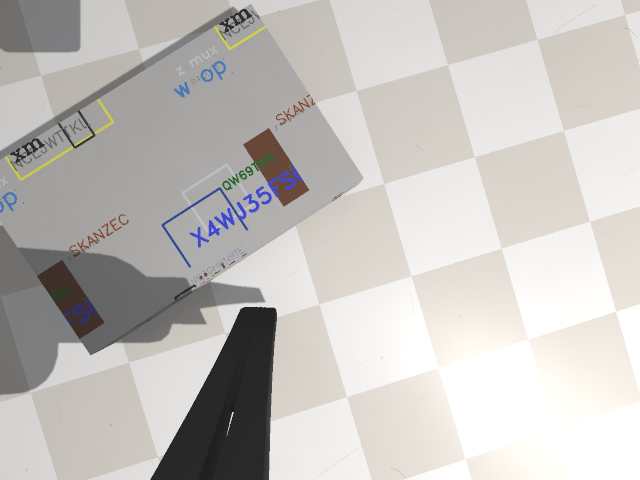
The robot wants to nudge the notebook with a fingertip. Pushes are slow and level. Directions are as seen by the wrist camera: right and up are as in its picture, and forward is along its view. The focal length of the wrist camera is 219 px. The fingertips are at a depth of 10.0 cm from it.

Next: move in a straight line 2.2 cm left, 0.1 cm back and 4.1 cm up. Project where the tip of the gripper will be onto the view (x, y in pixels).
(210, 221)

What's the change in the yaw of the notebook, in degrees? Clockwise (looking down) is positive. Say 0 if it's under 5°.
0

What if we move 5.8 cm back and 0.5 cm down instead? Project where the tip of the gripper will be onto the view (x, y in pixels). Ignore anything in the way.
(175, 433)

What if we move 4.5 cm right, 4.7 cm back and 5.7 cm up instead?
(392, 134)

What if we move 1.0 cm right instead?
(281, 310)

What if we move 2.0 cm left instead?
(215, 310)
